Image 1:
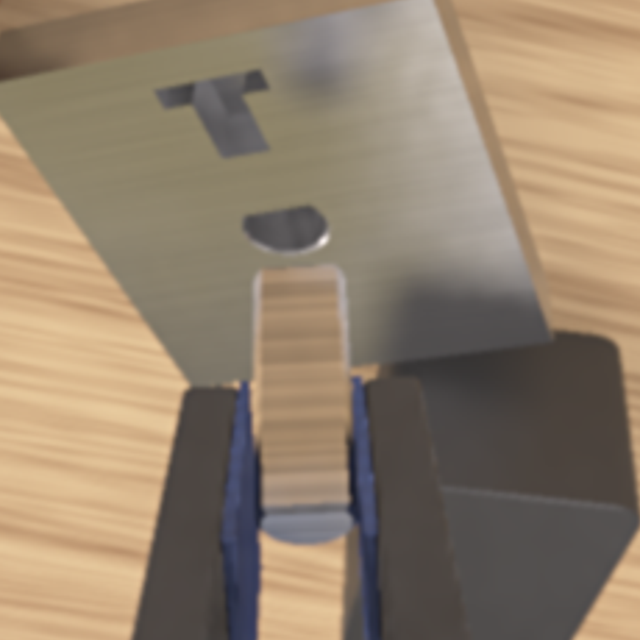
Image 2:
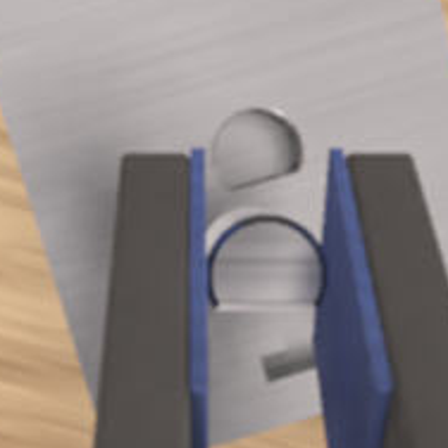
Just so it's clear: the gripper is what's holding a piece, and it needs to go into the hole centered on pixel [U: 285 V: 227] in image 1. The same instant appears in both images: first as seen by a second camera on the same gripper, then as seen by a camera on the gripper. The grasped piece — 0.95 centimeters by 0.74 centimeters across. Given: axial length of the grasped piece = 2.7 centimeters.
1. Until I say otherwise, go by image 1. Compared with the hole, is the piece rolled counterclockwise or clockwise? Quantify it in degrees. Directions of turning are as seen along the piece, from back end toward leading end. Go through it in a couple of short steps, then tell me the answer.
Across its leading end, its midline runs from (261, 279) to (338, 276)
Matched to the hole, that would run from (263, 286) to (336, 269)
So it's rolled about 16° clockwise
Answer: 16° clockwise

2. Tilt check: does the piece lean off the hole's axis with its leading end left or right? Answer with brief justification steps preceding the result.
Leading end at (299, 278)
20 mm back along its center line: (304, 450)
If it were straight, that would be at (284, 450)
The difference has a component of 20.0 px right
At about 10.58 px/mm, that's 20.0 / 10.58 = 1.9 mm
Its back end leans asin(1.9 / 20) = 5° that way, so its leading end points left
Answer: Left

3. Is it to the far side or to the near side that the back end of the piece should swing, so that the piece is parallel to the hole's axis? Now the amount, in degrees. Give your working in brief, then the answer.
If it were straight, the piece would be seen about 54° from end-on
It's seen about 53° from end-on
Its back end leans 54 - 53 = 1° to the near side, so its leading end points to the far side
Answer: 1° to the far side

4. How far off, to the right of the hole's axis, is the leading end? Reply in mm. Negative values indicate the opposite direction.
2.1

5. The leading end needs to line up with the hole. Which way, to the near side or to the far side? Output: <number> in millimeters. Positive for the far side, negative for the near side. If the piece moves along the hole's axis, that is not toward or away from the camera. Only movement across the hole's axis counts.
10.7

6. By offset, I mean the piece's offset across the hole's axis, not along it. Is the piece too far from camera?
No
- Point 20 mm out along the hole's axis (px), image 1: (270, 371)
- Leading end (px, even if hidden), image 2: (248, 254)
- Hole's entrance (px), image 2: (258, 154)
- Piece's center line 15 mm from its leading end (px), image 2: (257, 264)
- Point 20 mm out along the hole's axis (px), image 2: (290, 148)
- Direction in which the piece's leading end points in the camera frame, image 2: [0.00, -0.09, 1.00]
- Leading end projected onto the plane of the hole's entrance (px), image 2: (229, 245)
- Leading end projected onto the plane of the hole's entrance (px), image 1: (309, 170)
